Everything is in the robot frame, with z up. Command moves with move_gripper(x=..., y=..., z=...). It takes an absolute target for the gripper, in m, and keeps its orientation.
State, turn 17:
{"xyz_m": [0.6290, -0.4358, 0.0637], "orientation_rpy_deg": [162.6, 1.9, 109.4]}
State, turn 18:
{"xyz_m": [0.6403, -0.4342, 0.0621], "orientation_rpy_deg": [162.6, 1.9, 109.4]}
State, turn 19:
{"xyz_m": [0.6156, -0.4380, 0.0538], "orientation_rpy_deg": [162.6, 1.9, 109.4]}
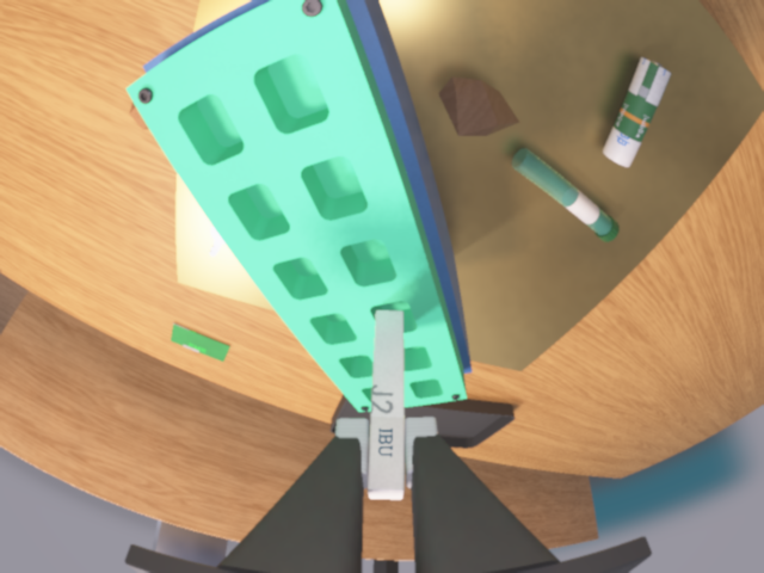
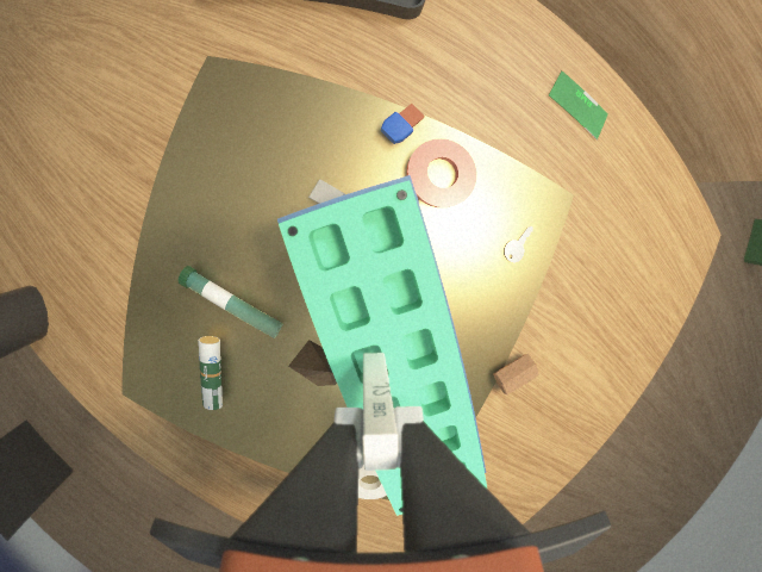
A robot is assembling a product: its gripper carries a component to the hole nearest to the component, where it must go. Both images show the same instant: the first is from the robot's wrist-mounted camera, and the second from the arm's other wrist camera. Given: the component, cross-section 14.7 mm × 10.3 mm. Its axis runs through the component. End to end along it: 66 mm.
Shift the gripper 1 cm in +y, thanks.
move_gripper(x=0.6156, y=-0.4280, z=0.0538)
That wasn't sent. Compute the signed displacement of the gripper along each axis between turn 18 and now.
[-0.0247, -0.0038, -0.0083]
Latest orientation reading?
[162.6, 1.9, 109.4]
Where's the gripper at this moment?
[0.6156, -0.4380, 0.0538]
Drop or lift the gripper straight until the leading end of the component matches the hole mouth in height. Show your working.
Now at [0.6156, -0.4380, 0.0538]
Move by [0.0000, 0.0000, -0.0016]
x: 0.6156 + 0.0000 = 0.6156
y: -0.4380 + 0.0000 = -0.4380
z: 0.0538 - 0.0016 = 0.0522
Answer: move_gripper(x=0.6156, y=-0.4380, z=0.0522)
